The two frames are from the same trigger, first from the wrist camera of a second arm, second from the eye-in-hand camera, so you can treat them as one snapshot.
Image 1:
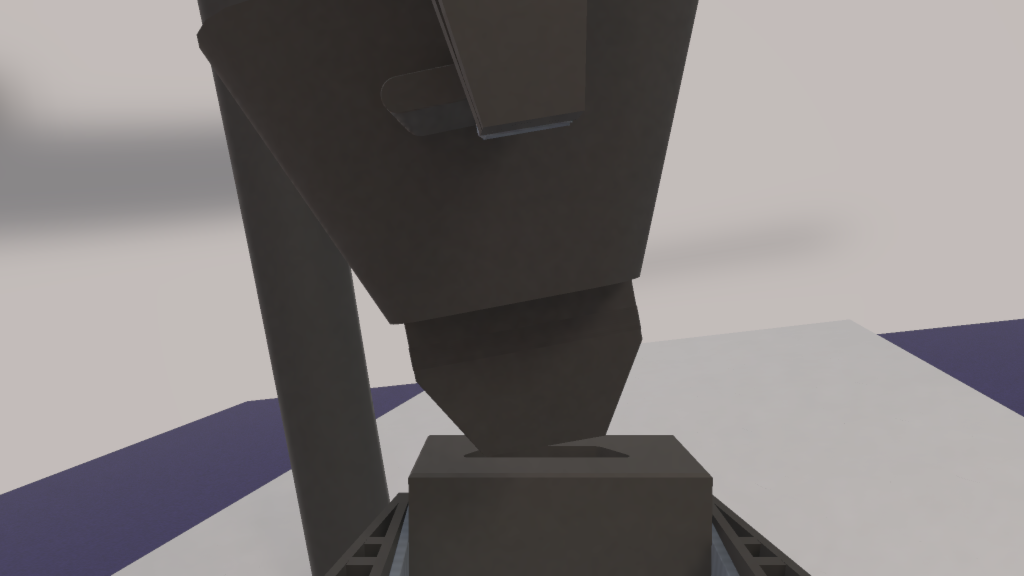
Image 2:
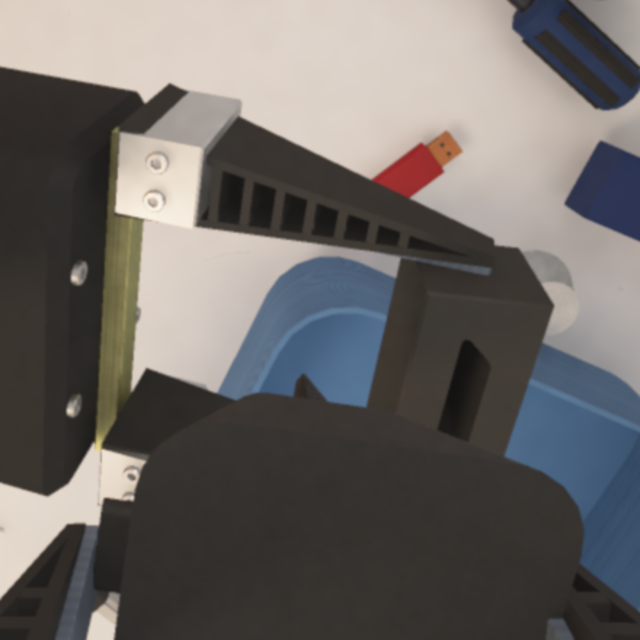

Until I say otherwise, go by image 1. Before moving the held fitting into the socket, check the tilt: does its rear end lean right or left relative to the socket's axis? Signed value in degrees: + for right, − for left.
-11
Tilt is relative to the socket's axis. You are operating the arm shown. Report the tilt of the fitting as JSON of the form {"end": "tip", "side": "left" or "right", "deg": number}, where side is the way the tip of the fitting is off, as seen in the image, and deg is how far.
{"end": "tip", "side": "right", "deg": 11}
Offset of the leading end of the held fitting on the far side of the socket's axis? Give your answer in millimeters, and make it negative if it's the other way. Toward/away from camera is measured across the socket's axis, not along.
-34.1
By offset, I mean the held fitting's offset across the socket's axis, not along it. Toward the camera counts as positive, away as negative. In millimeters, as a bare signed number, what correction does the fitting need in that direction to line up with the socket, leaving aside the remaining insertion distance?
-34.1
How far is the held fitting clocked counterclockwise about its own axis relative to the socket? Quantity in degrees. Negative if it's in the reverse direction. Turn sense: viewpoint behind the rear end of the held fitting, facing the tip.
-2
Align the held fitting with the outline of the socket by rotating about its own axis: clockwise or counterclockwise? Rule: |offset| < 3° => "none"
none
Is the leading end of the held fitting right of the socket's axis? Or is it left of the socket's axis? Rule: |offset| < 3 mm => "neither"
neither
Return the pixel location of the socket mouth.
[545, 451]
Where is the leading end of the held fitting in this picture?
[544, 442]
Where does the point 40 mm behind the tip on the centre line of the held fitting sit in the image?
[490, 163]
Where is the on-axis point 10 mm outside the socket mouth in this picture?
[545, 402]
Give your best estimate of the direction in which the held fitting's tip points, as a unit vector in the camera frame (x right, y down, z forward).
[0.19, 0.98, 0.05]
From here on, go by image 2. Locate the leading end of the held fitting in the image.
[296, 423]
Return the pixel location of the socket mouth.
[460, 409]
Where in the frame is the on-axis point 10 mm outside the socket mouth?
[472, 443]
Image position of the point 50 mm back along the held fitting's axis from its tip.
[326, 618]
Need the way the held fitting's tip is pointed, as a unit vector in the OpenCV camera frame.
[0.03, -0.26, 0.97]
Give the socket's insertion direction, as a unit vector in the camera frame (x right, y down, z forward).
[0.05, -0.44, 0.90]
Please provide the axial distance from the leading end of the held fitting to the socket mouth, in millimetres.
12.8 mm
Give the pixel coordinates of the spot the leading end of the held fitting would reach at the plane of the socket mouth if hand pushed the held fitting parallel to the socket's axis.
[293, 381]
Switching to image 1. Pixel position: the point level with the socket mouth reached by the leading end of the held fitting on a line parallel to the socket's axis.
[544, 530]
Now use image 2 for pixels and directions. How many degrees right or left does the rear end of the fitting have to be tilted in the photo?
4° left.
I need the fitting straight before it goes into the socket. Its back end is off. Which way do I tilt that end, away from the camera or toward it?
Away from the camera.
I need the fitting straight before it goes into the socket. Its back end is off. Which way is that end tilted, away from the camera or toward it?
Toward the camera.
